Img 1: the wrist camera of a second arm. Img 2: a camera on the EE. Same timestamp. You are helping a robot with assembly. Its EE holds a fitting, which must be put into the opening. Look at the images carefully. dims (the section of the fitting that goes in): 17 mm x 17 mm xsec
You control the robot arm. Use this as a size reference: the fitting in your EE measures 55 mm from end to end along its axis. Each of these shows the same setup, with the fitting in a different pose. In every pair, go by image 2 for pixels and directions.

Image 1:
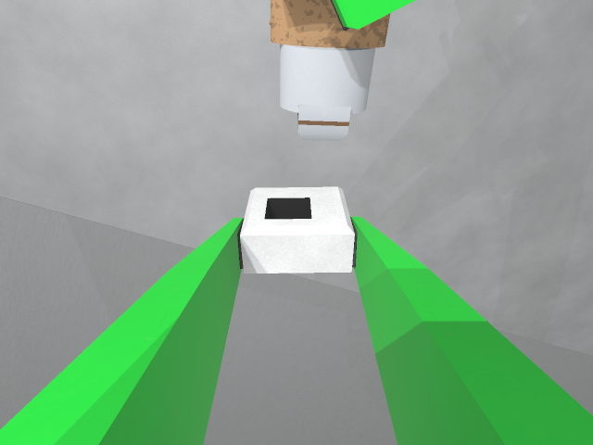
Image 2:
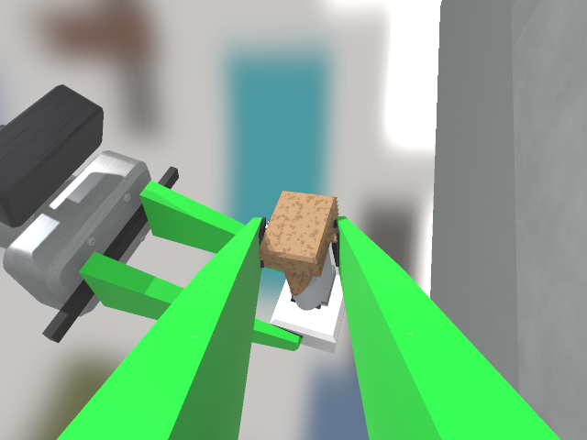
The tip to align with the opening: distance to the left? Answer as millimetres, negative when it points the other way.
3.3
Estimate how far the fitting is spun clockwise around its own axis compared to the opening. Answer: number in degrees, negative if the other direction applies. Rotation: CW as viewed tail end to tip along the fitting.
0
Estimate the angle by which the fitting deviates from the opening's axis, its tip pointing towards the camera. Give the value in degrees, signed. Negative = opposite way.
-1
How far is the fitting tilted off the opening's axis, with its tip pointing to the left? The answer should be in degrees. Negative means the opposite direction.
-8
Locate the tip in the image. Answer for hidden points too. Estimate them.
x=315, y=290
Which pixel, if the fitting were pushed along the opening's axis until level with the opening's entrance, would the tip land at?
x=314, y=314
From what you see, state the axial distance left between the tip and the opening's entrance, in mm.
27.5

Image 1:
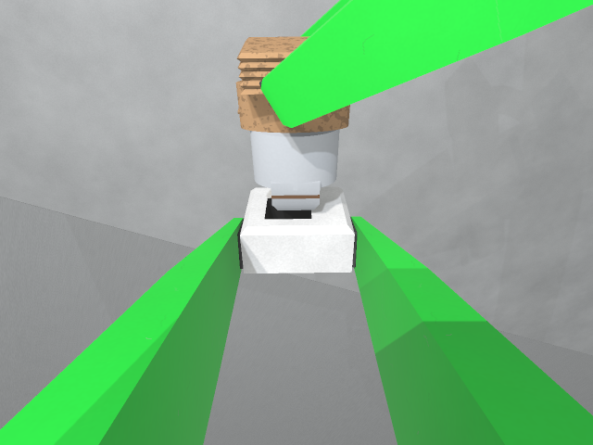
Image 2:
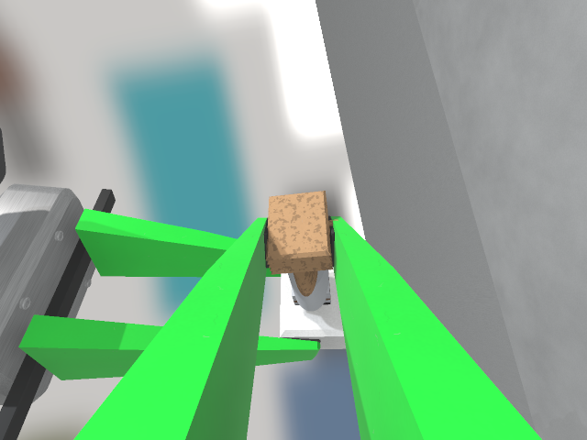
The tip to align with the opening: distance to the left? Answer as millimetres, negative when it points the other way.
0.5
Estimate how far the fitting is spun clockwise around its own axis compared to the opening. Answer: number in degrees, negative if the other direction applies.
0
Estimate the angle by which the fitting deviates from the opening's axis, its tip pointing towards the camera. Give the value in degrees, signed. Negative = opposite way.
0
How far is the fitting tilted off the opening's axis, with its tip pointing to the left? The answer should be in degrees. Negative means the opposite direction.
-7
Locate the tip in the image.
x=312, y=290
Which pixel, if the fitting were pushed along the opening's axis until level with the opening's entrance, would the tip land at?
x=312, y=293
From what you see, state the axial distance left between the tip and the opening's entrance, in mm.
3.2
